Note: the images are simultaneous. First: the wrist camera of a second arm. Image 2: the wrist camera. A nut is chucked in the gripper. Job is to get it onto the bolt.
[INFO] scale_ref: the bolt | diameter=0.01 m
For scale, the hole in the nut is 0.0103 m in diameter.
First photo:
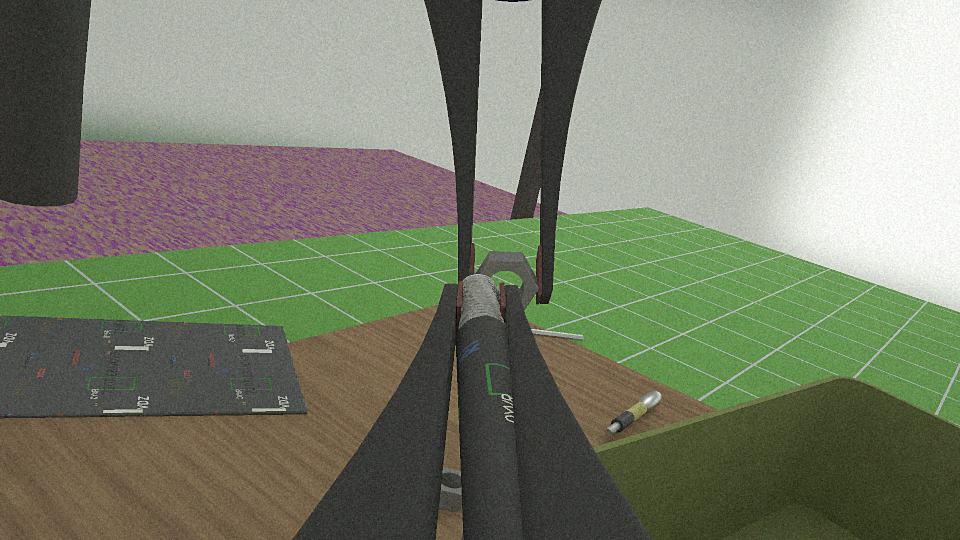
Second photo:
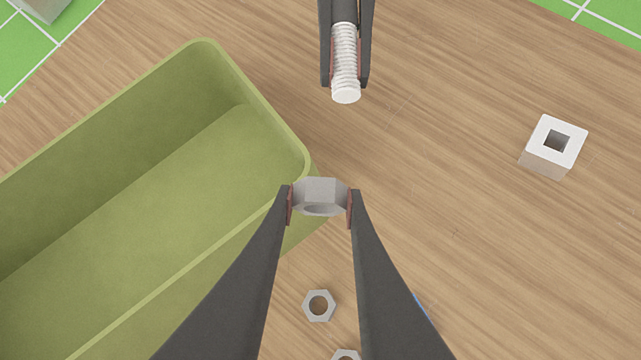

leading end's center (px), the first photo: (505, 288)
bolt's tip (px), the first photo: (477, 293)
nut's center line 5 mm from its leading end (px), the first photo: (505, 282)
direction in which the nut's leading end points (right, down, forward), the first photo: [-0.03, 0.32, -0.95]
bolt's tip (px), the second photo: (346, 96)
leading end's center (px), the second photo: (320, 184)
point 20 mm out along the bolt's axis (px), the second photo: (349, 152)
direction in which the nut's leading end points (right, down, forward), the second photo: [0.06, -0.94, 0.34]
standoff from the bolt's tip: 27.8 mm
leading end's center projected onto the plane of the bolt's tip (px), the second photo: (318, 110)
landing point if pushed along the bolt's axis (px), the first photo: (515, 328)
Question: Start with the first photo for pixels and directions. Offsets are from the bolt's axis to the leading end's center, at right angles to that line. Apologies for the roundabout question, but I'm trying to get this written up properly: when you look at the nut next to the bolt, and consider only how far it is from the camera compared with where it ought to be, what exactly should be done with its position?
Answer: Move it closer to the camera
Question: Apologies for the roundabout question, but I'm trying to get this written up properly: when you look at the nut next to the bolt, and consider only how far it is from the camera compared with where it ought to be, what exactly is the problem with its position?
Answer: It's too far from the camera
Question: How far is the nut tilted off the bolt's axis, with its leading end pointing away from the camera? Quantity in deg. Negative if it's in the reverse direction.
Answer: -1
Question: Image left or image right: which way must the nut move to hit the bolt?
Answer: Image left
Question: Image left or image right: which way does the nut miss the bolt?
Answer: Image right
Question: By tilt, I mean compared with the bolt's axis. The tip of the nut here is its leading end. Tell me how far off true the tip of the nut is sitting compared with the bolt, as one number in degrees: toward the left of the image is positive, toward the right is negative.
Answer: 4°
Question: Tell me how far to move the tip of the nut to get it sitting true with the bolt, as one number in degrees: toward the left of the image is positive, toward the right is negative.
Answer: -4°
